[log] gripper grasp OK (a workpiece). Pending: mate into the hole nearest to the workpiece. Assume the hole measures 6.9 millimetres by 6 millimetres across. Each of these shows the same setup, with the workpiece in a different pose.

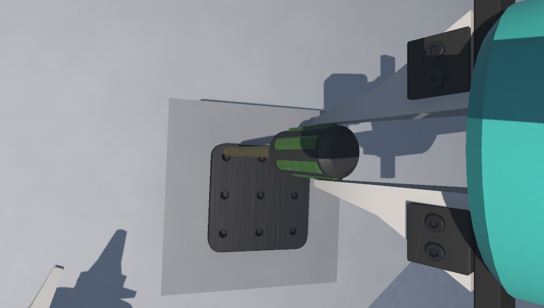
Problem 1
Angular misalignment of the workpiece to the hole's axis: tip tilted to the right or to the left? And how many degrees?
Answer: Left, 12 degrees
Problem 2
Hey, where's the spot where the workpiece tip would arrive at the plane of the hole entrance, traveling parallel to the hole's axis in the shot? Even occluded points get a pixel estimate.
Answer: (219, 151)

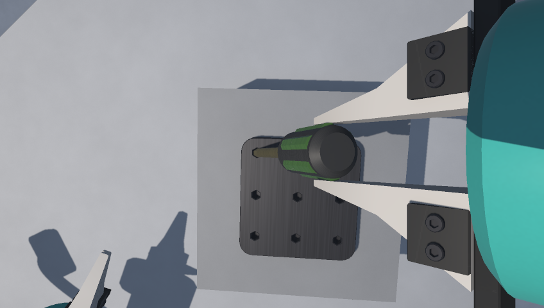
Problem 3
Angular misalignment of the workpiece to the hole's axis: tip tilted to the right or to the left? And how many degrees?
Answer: Left, 20 degrees
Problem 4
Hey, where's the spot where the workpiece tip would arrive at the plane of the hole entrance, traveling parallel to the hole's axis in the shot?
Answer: (257, 152)

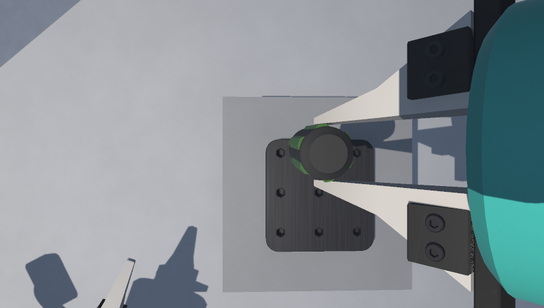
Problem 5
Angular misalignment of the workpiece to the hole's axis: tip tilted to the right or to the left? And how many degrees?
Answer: Left, 1 degree
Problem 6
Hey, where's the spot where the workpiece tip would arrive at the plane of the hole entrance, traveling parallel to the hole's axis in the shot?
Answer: (288, 144)

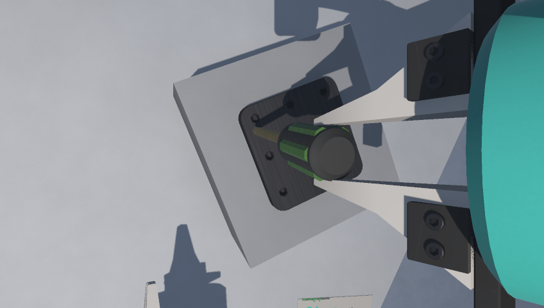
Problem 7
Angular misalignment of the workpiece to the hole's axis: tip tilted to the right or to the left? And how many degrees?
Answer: 0 degrees
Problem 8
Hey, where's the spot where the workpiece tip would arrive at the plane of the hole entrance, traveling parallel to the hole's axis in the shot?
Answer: (250, 130)

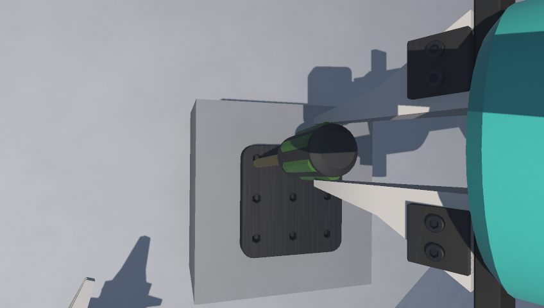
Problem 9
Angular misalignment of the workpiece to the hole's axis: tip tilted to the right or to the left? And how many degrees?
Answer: 0 degrees
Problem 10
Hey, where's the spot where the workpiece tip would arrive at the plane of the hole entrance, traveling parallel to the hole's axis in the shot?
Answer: (250, 162)

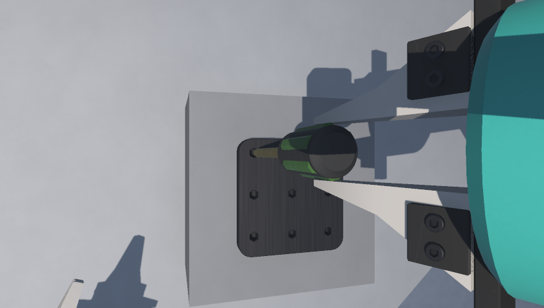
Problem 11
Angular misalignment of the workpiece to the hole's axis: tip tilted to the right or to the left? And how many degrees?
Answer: 0 degrees
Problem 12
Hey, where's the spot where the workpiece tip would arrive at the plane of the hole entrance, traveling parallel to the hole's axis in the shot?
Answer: (254, 152)

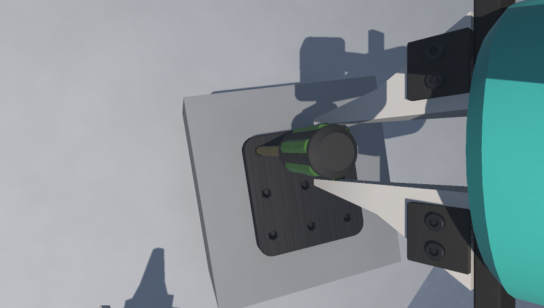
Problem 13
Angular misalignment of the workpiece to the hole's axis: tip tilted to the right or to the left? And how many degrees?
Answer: 0 degrees
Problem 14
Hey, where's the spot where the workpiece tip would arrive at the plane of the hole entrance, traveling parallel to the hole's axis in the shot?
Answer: (259, 150)

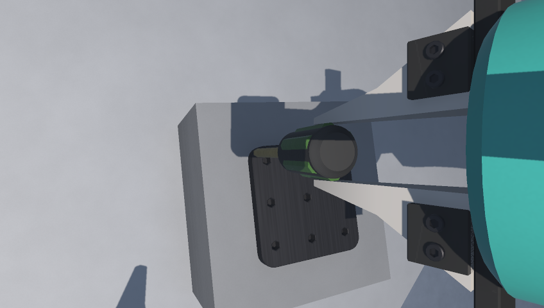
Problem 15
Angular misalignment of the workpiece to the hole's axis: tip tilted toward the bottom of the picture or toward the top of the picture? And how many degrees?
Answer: Up, 4 degrees
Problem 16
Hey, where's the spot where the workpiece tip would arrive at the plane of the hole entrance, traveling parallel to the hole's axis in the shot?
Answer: (255, 153)
